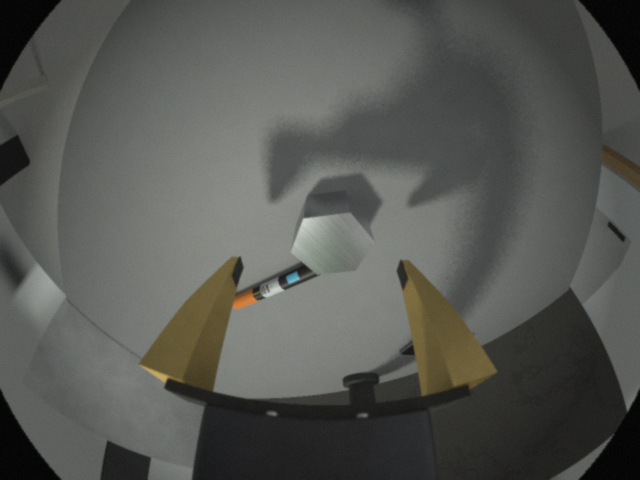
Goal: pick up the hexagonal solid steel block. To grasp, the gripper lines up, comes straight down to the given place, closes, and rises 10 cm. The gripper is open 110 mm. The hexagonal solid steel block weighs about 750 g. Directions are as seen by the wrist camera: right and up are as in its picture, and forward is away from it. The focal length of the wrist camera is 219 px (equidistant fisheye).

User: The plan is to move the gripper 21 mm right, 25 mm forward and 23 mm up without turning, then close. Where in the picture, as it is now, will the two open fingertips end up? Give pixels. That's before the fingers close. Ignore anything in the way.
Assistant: [277, 230] and [411, 233]

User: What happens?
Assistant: It's held firmly, and lifts cleanly.
